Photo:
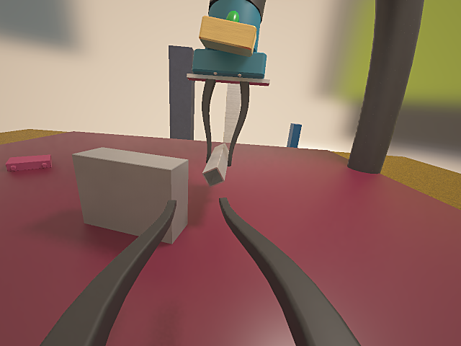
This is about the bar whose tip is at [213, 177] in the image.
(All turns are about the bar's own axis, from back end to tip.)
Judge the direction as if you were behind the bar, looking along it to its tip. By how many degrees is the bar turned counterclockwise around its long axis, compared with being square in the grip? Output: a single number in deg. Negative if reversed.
-30
